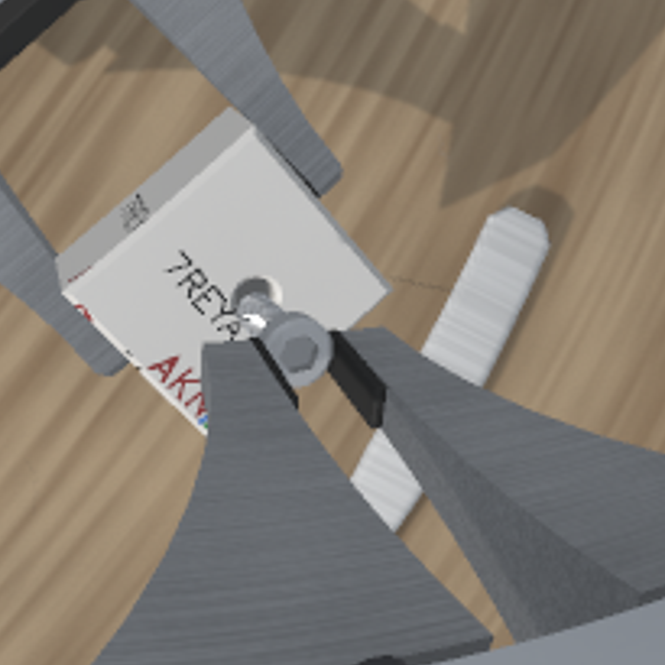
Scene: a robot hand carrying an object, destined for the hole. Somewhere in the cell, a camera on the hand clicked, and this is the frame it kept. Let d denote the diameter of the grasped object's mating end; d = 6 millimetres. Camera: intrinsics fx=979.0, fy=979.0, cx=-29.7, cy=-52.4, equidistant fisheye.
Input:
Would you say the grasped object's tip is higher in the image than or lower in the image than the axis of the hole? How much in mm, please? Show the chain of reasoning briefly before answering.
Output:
Tip at (254, 310), hole at (256, 299)
Gap along the axis ≈ 10.1 mm
Pushed straight in, it lands at (239, 288)
Its miss has a component of 11.8 px toward the top of the picture
Scale that way ≈ 5.61 px/mm
Offset = 11.8 / 5.61 = 2.1 mm
So: 2.1 mm higher

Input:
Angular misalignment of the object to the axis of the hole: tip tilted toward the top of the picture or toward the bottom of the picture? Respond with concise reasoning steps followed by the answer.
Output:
Tip at (254, 310)
20 mm back along its center line: (284, 339)
If it were straight, that would be at (290, 363)
The difference has a component of 23.5 px toward the top of the picture
At about 6.64 px/mm, that's 23.5 / 6.64 = 3.5 mm
Its rear end leans asin(3.5 / 20) = 10° that way, so its tip points toward the bottom of the picture
So: Down

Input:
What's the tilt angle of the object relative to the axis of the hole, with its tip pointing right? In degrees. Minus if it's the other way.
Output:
3
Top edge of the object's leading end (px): (255, 292)
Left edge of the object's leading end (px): (236, 311)
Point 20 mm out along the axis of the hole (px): (290, 346)
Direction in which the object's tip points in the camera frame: [0.08, 0.16, 0.98]
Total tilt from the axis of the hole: 11°
